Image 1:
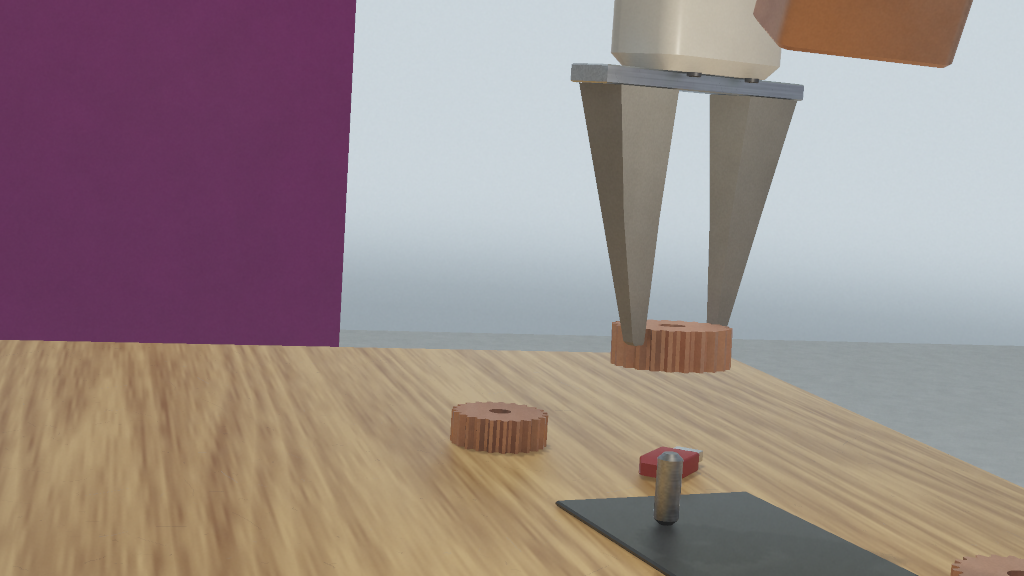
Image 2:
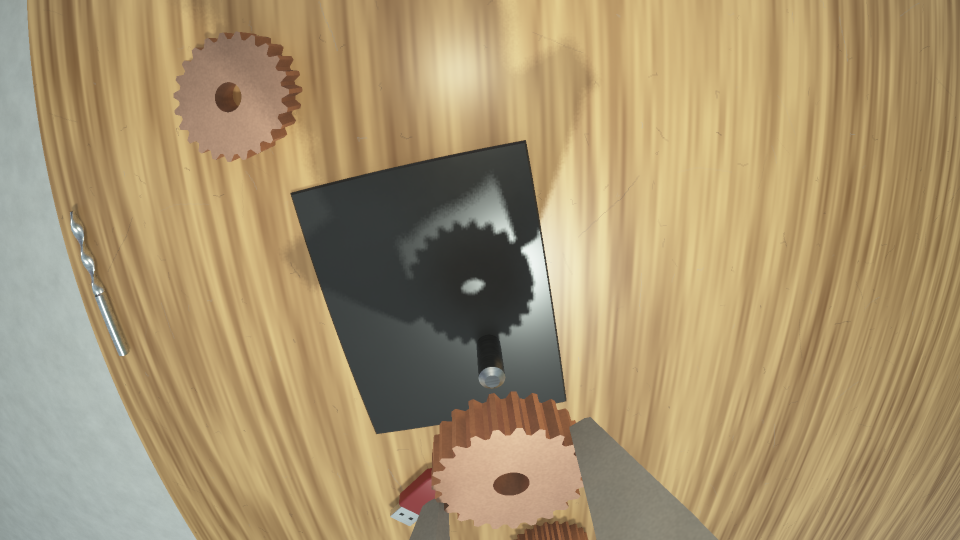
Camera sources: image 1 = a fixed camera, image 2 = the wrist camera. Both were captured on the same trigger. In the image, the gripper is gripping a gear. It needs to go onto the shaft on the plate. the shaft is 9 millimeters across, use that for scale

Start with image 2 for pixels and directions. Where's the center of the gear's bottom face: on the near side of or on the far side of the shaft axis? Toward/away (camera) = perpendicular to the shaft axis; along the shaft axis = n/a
Far side

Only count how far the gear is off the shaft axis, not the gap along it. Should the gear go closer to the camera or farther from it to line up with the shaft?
Closer

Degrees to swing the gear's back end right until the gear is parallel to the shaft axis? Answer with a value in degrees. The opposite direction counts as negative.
0
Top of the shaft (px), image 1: [670, 452]
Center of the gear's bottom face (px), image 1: [670, 365]
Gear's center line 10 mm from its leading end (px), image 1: [671, 336]
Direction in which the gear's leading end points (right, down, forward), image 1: [-0.04, 1.00, 0.07]
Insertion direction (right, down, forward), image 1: [-0.06, 0.99, 0.12]
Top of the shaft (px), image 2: [492, 381]
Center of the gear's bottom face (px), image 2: [506, 447]
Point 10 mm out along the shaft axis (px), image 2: [494, 399]
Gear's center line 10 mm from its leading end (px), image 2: [509, 473]
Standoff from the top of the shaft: 30.9 mm
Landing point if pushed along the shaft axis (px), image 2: [498, 385]
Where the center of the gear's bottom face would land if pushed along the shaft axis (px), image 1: [663, 451]

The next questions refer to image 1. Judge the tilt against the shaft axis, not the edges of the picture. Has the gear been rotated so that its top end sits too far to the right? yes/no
no

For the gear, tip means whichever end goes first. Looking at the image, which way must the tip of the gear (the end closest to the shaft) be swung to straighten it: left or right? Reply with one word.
left
